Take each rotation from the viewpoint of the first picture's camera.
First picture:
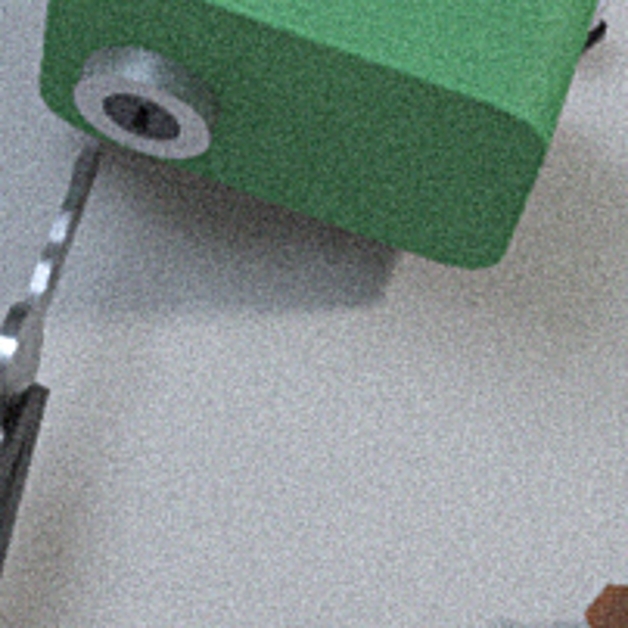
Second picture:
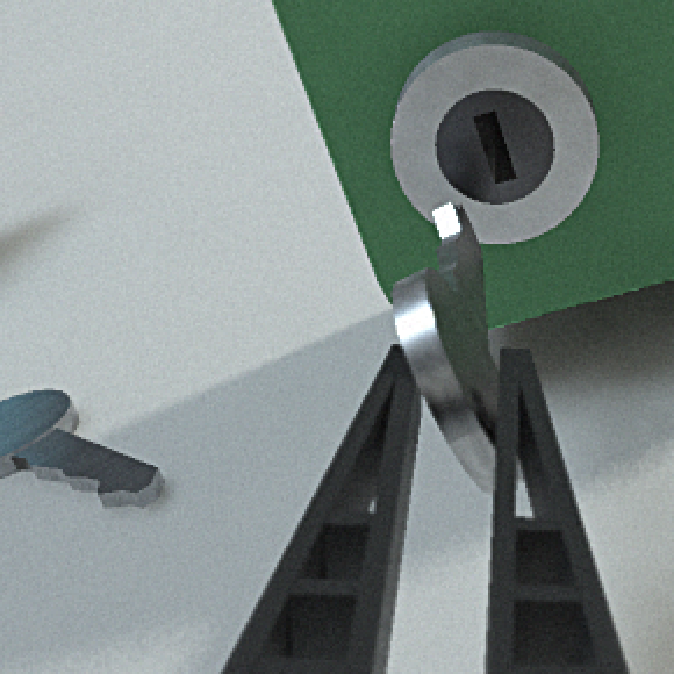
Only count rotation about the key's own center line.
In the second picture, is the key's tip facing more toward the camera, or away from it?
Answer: away

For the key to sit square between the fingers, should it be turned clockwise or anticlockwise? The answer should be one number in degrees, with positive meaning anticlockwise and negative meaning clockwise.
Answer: -27.9
